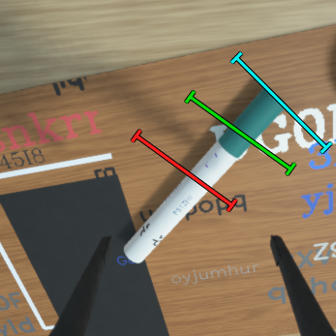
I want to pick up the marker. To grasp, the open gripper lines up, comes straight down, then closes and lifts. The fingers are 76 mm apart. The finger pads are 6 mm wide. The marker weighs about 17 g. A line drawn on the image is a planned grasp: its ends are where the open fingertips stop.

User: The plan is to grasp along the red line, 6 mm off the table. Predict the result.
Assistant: It's held firmly, and lifts cleanly.
